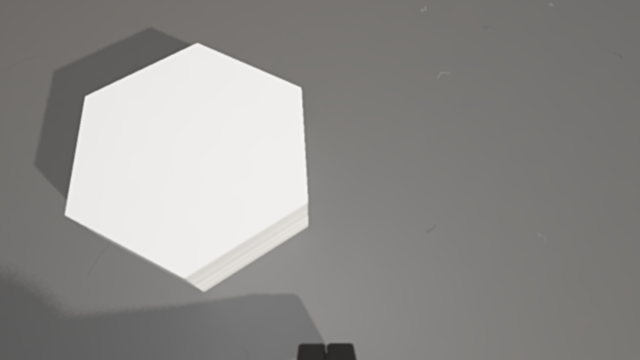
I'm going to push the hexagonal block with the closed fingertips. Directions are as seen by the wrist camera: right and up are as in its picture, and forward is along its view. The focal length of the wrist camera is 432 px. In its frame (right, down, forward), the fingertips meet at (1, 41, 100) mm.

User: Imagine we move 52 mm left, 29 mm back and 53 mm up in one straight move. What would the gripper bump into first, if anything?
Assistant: Nothing

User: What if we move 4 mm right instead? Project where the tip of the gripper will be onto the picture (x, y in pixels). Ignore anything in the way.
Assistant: (344, 358)

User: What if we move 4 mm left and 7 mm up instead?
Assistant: (309, 327)

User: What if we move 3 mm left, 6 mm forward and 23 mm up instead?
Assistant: (313, 254)
